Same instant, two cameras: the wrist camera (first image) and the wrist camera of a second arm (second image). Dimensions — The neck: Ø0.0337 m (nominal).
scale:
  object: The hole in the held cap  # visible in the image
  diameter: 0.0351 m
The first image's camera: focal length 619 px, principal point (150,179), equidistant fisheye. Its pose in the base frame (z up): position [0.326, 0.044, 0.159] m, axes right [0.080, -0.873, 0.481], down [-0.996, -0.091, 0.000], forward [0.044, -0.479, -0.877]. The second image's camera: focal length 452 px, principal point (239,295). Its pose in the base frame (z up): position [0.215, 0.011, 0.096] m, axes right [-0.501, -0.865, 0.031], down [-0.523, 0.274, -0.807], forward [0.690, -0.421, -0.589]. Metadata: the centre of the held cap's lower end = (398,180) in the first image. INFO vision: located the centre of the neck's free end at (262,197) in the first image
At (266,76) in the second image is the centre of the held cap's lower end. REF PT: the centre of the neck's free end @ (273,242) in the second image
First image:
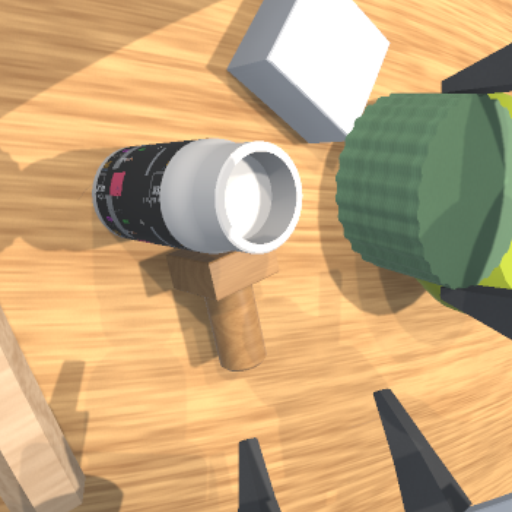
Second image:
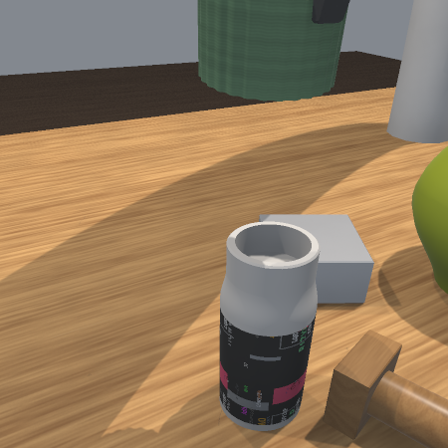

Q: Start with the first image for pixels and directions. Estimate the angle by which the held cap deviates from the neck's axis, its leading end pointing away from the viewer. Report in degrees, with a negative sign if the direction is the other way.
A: 3
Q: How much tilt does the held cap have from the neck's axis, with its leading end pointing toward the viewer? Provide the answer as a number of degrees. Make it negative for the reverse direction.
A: -3
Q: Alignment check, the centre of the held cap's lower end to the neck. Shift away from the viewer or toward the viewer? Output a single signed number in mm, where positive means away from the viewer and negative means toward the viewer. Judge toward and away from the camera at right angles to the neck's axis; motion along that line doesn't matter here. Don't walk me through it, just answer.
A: 4
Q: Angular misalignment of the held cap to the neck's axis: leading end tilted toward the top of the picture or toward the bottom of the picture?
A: up
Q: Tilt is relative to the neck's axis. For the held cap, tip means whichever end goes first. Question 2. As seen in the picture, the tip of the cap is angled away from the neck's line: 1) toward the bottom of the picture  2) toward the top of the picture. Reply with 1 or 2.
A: 2
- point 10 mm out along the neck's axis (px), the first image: (284,198)
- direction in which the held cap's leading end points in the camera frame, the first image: [-0.43, -0.11, 0.90]
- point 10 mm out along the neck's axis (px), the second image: (275,216)
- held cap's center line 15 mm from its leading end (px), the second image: (271,17)
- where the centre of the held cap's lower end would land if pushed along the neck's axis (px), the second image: (256,238)
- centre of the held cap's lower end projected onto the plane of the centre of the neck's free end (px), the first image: (253,180)
